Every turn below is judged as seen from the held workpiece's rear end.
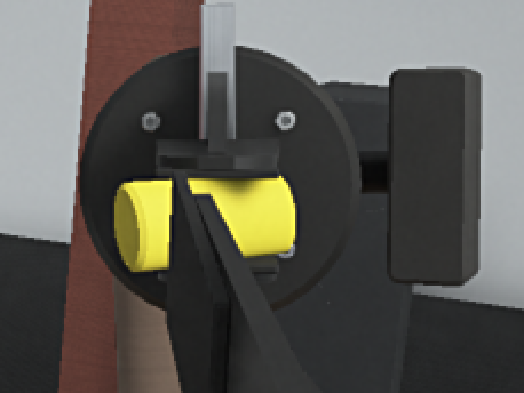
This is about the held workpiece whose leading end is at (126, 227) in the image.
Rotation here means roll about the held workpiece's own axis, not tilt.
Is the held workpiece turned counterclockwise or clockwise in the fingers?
clockwise
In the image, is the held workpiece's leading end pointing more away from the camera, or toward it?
toward
